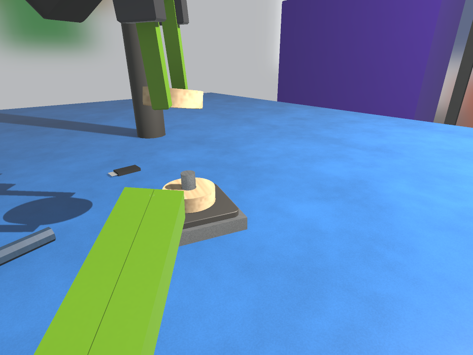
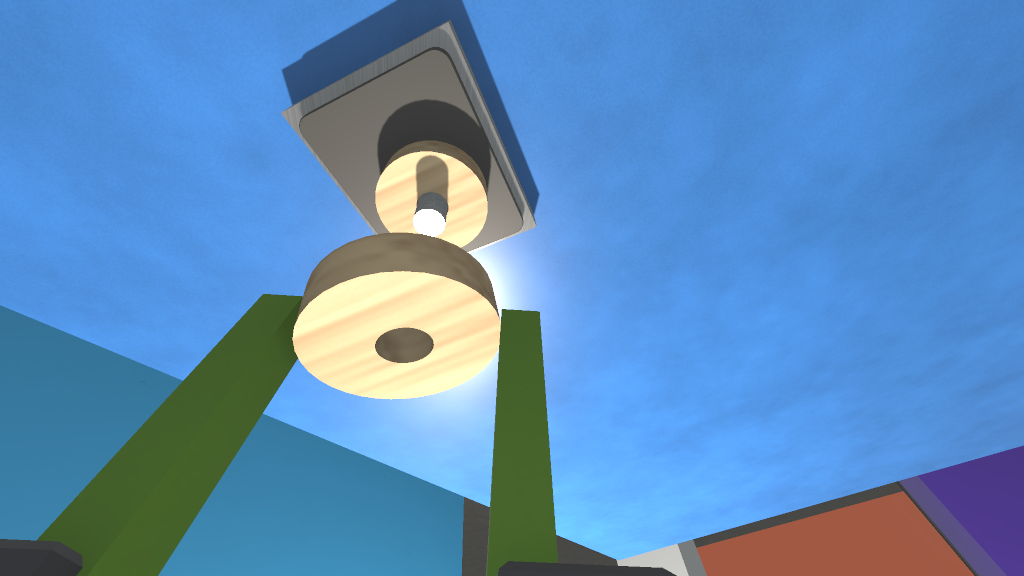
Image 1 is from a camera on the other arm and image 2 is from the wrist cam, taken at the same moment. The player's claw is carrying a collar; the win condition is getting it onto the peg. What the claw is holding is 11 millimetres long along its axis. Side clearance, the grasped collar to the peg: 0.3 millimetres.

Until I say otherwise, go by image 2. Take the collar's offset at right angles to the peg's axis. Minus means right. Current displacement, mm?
1.5 mm
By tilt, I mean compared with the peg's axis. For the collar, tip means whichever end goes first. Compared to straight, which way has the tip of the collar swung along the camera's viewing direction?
Toward the camera
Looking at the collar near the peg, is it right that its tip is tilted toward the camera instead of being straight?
Yes
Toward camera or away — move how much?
6.2 mm away from the camera.
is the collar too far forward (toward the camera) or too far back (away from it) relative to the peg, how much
too far forward, 6.2 mm
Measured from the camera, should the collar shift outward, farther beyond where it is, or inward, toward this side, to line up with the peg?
Outward
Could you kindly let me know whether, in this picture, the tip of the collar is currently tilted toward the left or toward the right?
The tip is tilted toward the left.
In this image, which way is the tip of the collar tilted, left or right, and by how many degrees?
Left, 8.3 degrees
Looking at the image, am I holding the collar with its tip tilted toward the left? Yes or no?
Yes
